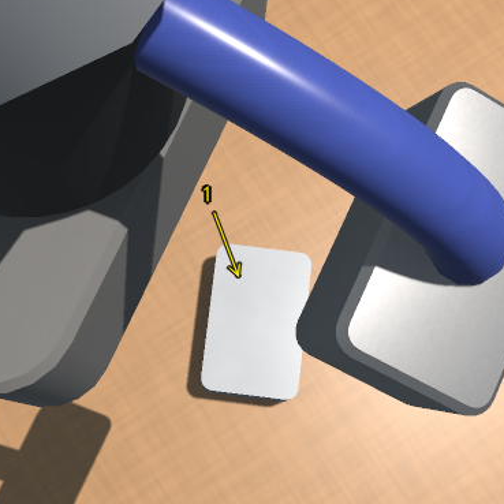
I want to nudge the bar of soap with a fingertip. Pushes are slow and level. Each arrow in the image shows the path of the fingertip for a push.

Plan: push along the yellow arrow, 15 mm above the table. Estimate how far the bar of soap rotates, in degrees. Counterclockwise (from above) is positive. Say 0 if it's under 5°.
0
